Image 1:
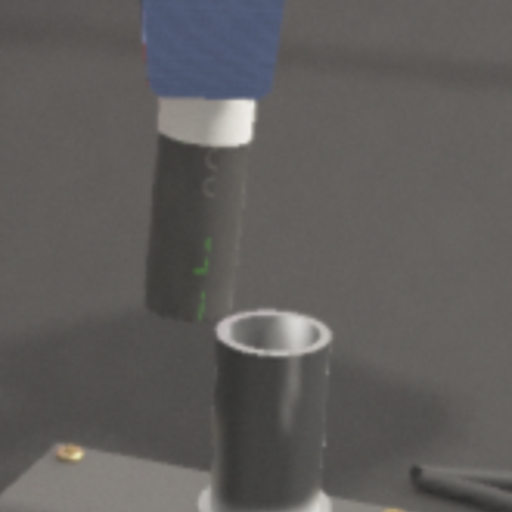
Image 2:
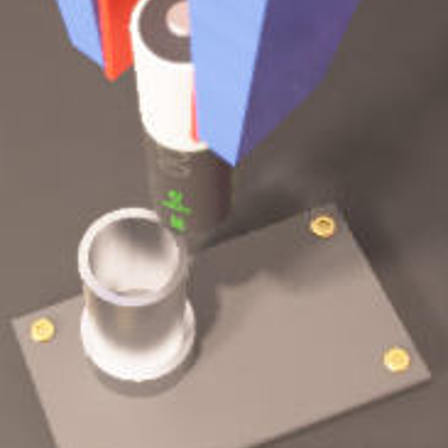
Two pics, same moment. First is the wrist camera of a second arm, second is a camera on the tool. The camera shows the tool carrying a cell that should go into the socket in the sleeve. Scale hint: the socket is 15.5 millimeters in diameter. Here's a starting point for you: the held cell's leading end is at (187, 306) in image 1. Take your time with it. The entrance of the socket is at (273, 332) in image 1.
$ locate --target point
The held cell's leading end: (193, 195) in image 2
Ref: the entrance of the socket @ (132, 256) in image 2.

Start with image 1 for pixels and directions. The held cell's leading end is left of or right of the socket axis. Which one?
left

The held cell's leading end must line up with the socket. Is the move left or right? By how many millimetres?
right, 14 mm

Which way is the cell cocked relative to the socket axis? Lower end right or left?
left

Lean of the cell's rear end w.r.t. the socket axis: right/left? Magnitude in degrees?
right, 4 degrees

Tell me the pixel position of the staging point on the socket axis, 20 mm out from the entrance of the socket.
(279, 216)

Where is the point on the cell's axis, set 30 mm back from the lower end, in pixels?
(204, 126)

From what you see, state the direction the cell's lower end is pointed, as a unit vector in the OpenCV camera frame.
[-0.15, 0.92, 0.35]

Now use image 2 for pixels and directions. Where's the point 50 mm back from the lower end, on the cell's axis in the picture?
(186, 21)

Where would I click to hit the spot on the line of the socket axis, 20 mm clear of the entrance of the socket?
(128, 199)

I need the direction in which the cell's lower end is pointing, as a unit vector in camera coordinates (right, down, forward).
[0.13, 0.40, 0.91]

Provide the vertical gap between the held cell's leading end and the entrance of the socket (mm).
4 mm

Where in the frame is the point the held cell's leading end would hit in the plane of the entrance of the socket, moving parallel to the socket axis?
(192, 206)

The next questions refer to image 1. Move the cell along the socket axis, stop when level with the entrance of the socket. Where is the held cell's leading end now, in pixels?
(186, 329)

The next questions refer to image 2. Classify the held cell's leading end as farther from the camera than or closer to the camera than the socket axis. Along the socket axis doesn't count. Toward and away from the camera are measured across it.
farther

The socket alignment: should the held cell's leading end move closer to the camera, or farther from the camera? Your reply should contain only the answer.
closer

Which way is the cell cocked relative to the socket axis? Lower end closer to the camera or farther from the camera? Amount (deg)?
farther, 3 degrees

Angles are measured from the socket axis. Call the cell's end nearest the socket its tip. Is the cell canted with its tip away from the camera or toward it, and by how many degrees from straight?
Tip away from the camera, 3°
